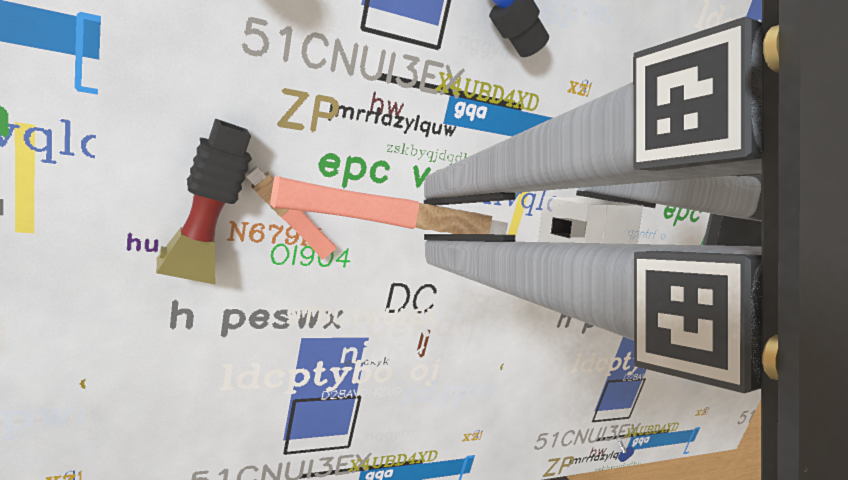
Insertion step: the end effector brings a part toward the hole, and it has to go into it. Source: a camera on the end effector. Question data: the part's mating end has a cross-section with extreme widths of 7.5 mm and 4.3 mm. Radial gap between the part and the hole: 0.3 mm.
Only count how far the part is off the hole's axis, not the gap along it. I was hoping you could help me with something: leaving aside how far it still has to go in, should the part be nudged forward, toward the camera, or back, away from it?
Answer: back
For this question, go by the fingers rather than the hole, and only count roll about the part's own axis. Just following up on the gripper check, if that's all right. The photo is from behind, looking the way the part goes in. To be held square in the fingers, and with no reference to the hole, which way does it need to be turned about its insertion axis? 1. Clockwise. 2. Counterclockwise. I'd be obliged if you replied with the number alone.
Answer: 2
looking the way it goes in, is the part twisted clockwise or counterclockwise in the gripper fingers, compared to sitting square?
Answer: clockwise
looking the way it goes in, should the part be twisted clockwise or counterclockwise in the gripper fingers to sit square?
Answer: counterclockwise
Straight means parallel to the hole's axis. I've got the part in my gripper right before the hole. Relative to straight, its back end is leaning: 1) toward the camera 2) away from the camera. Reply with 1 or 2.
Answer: 2
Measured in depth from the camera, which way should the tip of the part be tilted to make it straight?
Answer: Away from the camera
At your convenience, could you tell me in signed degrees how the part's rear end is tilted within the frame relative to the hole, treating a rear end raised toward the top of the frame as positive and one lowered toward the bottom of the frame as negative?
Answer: +8.7°
